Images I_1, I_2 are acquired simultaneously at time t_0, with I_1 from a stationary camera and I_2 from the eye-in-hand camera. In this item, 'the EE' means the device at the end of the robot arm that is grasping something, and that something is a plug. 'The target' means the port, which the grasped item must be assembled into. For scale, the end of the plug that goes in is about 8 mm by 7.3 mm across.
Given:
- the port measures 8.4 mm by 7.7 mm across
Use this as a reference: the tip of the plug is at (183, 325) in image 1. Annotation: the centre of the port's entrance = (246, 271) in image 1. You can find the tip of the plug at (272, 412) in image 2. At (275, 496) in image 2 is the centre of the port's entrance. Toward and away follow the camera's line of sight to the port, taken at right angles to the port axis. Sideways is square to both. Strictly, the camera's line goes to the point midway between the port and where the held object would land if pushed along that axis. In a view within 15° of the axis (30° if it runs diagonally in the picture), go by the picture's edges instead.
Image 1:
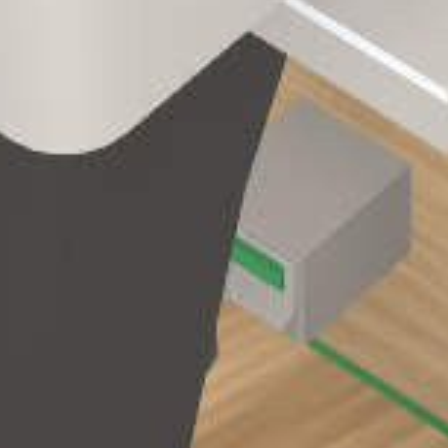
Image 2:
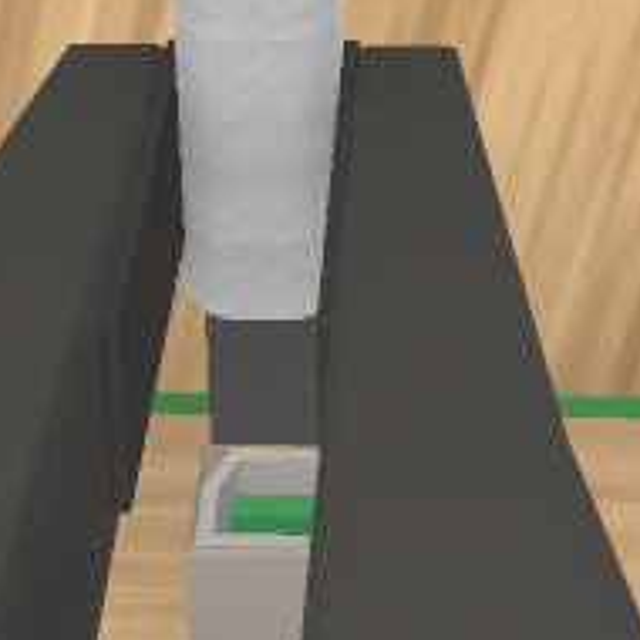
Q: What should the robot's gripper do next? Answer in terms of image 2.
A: It's lined up and straight, so guide it straight in.
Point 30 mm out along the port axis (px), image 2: (263, 151)
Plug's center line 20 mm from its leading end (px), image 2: (264, 179)
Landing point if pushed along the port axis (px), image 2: (274, 497)
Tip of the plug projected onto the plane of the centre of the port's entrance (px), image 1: (246, 270)
